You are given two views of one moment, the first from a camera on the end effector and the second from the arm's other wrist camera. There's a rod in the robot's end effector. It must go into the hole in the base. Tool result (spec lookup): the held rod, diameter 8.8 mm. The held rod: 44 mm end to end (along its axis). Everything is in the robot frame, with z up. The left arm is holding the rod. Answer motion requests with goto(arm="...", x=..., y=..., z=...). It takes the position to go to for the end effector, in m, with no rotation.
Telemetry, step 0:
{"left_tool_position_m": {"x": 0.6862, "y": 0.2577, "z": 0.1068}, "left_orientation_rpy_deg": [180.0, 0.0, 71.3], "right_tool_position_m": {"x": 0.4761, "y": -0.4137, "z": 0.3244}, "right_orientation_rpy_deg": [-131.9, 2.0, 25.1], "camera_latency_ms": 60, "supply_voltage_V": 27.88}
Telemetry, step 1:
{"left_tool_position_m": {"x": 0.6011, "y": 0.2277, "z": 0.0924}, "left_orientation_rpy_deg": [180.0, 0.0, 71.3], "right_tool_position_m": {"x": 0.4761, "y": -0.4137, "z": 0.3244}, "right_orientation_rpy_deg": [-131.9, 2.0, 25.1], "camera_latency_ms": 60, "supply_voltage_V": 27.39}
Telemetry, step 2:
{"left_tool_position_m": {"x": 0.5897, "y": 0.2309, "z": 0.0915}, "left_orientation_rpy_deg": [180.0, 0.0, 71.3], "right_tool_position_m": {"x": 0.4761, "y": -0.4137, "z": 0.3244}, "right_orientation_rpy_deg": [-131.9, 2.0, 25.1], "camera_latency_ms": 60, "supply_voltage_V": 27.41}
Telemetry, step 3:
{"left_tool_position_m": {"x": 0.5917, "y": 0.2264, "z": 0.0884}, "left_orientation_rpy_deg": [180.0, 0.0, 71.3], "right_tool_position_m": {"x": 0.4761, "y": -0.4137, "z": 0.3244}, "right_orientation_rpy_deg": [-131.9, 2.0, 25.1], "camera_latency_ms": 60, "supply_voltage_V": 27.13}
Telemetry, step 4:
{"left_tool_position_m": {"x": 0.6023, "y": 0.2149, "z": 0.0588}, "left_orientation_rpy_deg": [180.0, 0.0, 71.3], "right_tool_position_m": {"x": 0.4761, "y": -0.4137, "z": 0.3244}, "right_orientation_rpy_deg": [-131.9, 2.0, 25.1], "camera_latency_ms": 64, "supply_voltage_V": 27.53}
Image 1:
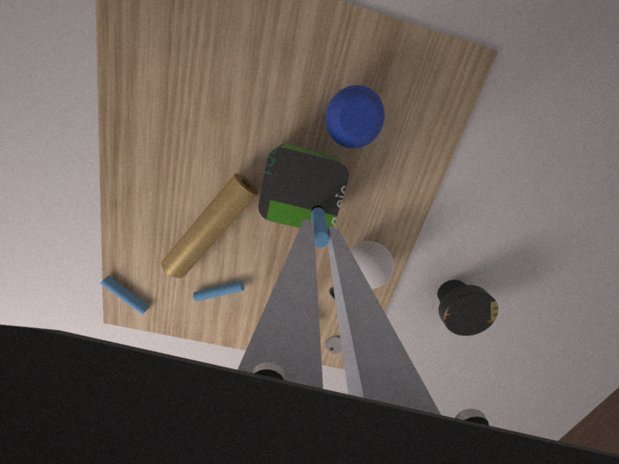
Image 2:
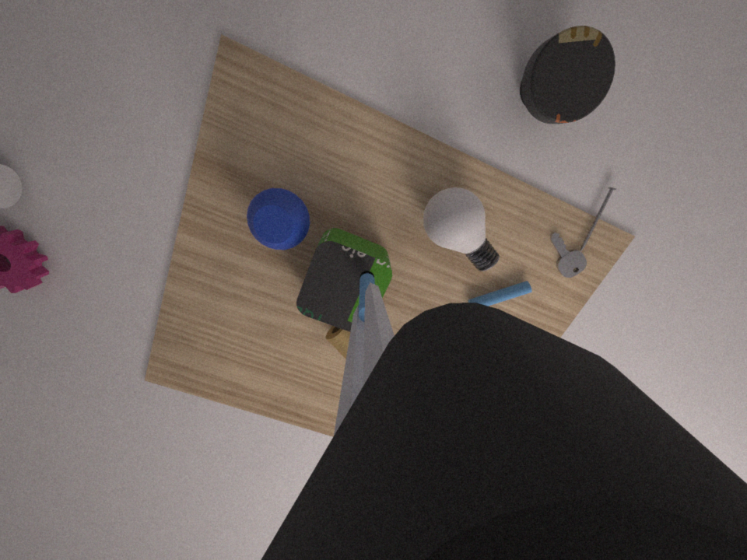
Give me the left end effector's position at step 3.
{"x": 0.5917, "y": 0.2264, "z": 0.0884}

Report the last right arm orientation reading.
[-131.9, 2.0, 25.1]

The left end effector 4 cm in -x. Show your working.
Now at {"x": 0.6023, "y": 0.2149, "z": 0.0588}
Move by {"x": -0.0400, "y": 0.0000, "z": 0.0000}
x: 0.6023 - 0.0400 = 0.5623
y: 0.2149 + 0.0000 = 0.2149
z: 0.0588 + 0.0000 = 0.0588
So: goto(arm="left", x=0.5623, y=0.2149, z=0.0588)
